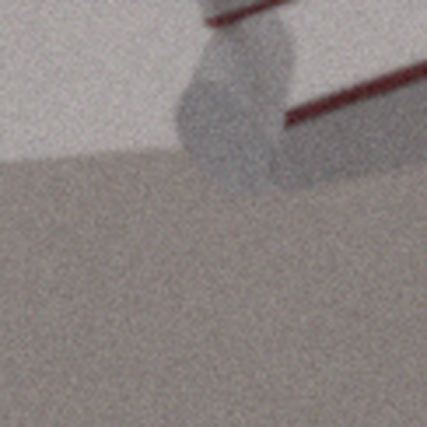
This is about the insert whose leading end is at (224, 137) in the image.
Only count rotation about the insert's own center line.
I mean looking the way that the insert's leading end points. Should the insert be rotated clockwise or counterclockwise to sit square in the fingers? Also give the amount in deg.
13 degrees counterclockwise
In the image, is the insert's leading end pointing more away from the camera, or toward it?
Toward
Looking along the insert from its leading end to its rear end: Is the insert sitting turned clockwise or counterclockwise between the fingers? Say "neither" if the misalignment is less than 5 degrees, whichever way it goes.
Counterclockwise
